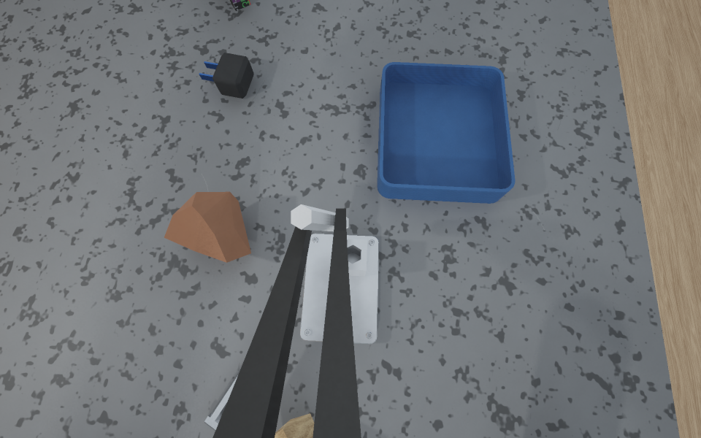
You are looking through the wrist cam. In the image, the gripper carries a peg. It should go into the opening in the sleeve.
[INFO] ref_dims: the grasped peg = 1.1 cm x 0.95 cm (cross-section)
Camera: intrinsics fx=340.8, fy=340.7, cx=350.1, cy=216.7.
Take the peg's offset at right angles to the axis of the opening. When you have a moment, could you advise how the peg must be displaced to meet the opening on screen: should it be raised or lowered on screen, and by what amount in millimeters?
Lowered, 15.2 mm
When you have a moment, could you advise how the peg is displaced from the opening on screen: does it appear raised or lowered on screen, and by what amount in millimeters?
Raised, 15.2 mm
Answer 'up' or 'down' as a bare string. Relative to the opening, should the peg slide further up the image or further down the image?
down
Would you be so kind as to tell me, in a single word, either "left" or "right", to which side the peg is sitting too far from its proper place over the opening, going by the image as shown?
left
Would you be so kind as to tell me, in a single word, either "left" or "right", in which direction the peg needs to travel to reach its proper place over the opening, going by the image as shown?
right
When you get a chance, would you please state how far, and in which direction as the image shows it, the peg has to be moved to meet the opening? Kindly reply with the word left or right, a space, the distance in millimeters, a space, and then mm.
right 7.2 mm
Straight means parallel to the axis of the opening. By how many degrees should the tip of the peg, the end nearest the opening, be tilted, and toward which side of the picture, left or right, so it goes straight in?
14° to the left
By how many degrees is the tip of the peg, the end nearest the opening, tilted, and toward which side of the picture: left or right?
14° to the right
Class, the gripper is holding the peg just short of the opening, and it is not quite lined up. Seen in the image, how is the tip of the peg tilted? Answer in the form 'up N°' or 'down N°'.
up 14°
